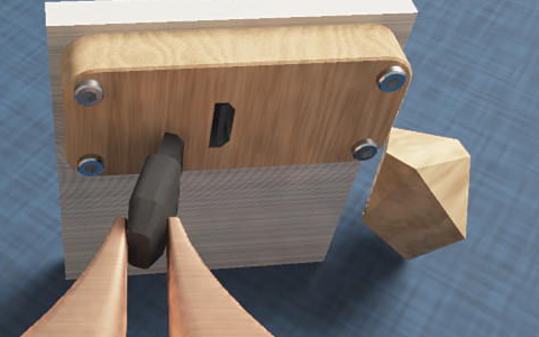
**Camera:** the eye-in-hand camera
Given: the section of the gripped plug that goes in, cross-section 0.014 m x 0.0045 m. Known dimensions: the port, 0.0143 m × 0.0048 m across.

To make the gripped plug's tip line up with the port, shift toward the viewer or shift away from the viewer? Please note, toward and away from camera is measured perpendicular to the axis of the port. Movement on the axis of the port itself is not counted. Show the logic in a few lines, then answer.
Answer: Tip at (174, 154), port at (222, 125)
Gap along the axis ≈ 1.1 mm
Pushed straight in, it lands at (173, 150)
Its miss has a component of 14.2 px away from the viewer
Scale that way ≈ 2.97 px/mm
Offset = 14.2 / 2.97 = 4.8 mm
Answer: Toward

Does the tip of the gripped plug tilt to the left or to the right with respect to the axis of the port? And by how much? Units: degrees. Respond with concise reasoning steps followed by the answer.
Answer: Tip at (174, 154)
20 mm back along its center line: (149, 221)
If it were straight, that would be at (186, 223)
The difference has a component of 36.4 px to the left
At about 4.71 px/mm, that's 36.4 / 4.71 = 7.7 mm
Its tail end leans asin(7.7 / 20) = 23° that way, so its tip points to the right
Answer: Right, 23 degrees

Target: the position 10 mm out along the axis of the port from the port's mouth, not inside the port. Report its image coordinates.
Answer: (230, 158)

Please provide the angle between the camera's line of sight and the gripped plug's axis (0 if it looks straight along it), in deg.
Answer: 50 degrees
